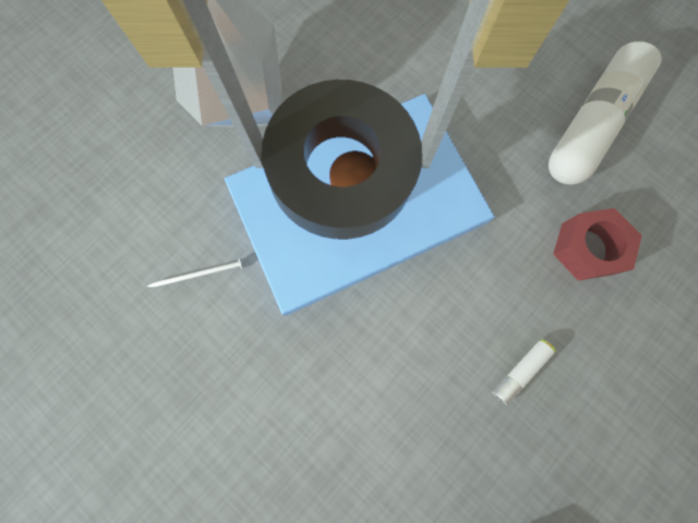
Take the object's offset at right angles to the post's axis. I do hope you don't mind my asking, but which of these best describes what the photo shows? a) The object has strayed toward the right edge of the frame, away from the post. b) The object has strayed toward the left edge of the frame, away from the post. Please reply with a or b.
b
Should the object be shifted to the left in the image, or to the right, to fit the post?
It should be shifted to the right.
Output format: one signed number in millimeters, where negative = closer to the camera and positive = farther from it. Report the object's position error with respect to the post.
-2.9
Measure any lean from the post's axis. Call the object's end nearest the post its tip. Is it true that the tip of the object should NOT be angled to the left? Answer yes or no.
yes
